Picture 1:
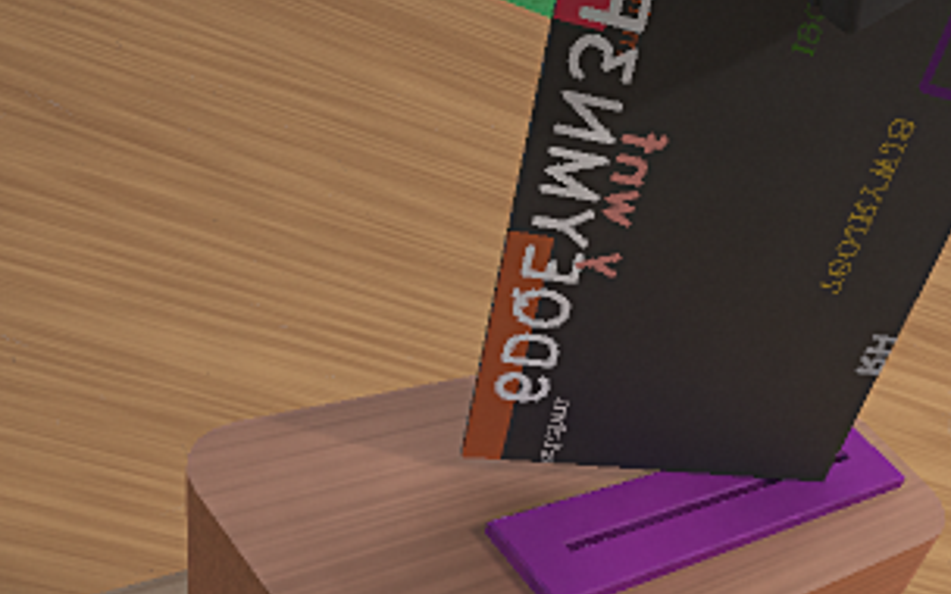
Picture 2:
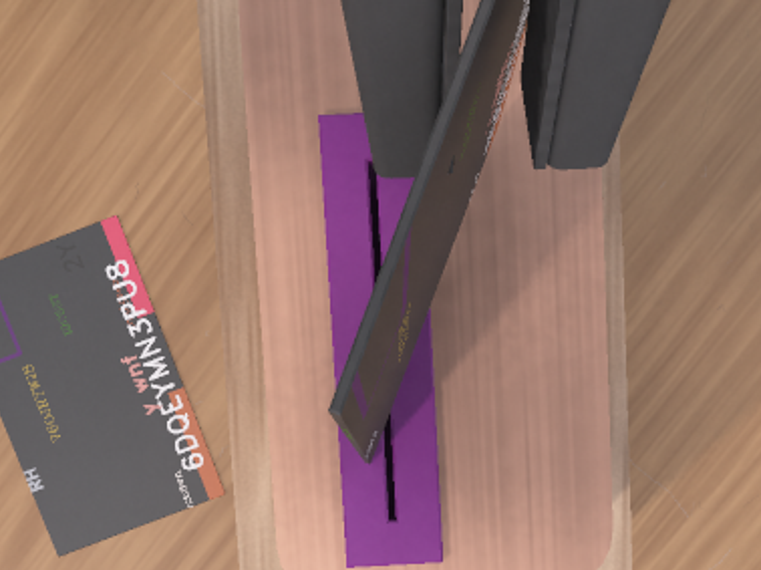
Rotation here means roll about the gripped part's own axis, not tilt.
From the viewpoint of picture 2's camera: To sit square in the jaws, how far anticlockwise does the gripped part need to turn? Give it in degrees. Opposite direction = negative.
24
